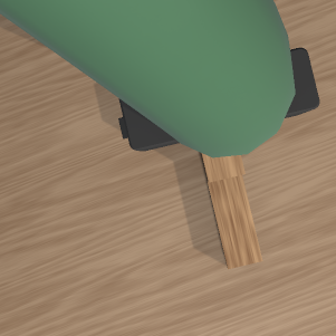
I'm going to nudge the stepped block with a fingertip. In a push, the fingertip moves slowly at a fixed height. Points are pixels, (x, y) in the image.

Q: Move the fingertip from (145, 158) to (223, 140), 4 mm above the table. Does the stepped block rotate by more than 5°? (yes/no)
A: yes
